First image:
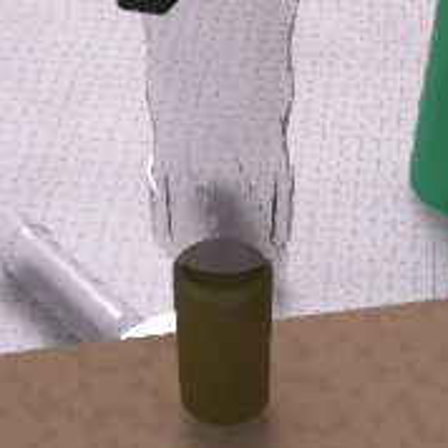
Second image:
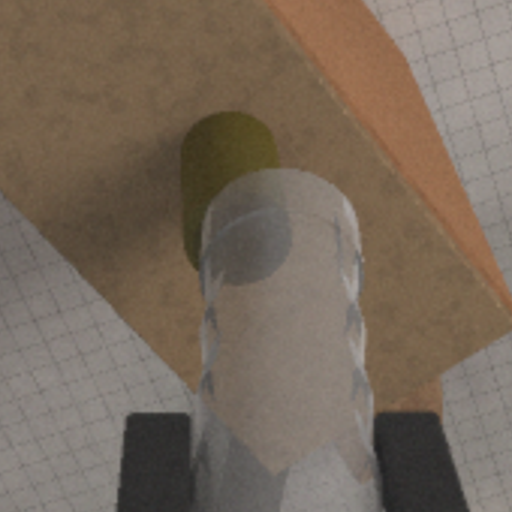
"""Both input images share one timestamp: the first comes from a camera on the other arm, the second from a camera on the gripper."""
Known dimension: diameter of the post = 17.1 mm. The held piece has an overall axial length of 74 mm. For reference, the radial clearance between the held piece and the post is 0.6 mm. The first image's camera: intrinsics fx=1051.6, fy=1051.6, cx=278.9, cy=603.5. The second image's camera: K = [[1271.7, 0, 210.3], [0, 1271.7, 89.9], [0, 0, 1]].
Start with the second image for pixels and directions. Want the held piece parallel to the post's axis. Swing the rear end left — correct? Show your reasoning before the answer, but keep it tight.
Leading end at (280, 234)
50 mm back along its center line: (285, 472)
If it were straight, that would be at (317, 458)
The difference has a component of 33.1 px left
At about 8.61 px/mm, that's 33.1 / 8.61 = 3.8 mm
Its rear end leans asin(3.8 / 50) = 4° that way, so its leading end points right
Final answer: no
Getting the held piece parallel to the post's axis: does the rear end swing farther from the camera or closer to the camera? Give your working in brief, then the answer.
If it were straight, the held piece would be seen about 32° from end-on
It's seen about 33° from end-on
Its rear end leans 33 - 32 = 1° farther from the camera, so its leading end points closer to the camera
Final answer: closer
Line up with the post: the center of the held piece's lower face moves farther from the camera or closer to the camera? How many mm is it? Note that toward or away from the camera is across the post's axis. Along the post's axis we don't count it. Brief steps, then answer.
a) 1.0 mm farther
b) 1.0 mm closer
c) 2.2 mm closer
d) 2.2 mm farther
The second image: leading end at (280, 234), post at (238, 244)
The first image: leading end at (222, 224), post at (222, 263)
Let g be the gap along the axis, d the offset away from the second image's camera, and s the offset to the right in the second image
s ≈ 6.6 mm
In the second image it looks -0.8 mm out along the axis: 0.53 g + 0.85 d - 0.03 s = -0.8
In the first image it looks 6.2 mm out along the axis: 0.79 g - 0.21 d + 0.58 s = 6.2
Solving: g = 2.4 mm, d = -2.2 mm
Final answer: d
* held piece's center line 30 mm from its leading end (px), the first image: (219, 57)
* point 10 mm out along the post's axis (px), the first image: (221, 211)
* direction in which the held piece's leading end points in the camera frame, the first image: [-0.04, 0.49, 0.87]
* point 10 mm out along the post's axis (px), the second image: (242, 279)
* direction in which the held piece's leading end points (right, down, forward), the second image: [0.04, -0.45, 0.89]
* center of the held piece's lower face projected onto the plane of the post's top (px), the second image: (278, 226)
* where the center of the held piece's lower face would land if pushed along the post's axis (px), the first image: (222, 237)
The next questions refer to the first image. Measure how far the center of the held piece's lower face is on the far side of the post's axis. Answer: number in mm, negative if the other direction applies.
6.9
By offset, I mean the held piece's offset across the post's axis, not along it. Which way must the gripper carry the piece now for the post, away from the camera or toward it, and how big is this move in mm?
Toward the camera, 6.9 mm.
